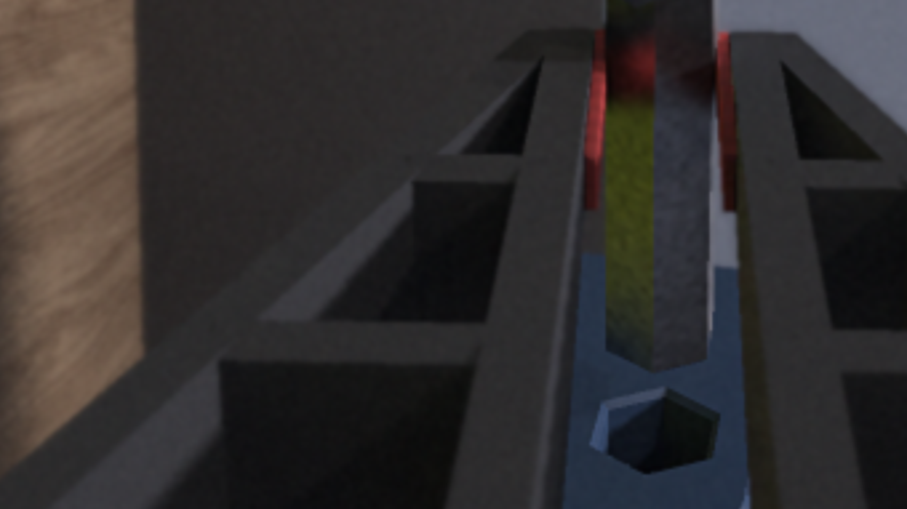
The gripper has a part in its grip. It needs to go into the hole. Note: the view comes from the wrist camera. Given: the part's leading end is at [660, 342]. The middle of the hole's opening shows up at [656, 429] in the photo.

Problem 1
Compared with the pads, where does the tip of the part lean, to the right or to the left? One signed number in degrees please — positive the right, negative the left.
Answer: 0
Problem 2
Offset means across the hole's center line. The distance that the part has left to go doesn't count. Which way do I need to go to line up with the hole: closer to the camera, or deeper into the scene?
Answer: Closer to the camera.
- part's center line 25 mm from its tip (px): [662, 44]
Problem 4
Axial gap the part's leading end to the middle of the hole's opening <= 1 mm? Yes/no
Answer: no
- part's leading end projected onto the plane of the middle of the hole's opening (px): [659, 423]
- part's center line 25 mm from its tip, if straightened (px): [663, 40]
